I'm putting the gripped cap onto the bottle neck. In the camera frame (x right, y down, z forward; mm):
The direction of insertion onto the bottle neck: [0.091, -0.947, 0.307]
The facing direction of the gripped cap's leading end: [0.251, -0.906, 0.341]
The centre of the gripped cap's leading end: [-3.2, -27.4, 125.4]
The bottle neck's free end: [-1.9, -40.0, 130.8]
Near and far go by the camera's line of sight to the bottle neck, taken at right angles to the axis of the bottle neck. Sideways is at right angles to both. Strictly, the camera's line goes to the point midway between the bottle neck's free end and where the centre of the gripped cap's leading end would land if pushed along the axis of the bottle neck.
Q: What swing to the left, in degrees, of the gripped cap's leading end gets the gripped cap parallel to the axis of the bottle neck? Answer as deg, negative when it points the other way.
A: 9.5
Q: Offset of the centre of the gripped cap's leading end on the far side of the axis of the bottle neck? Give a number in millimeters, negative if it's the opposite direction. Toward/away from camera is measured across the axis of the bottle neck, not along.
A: -1.3
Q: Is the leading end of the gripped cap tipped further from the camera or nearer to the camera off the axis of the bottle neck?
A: Further
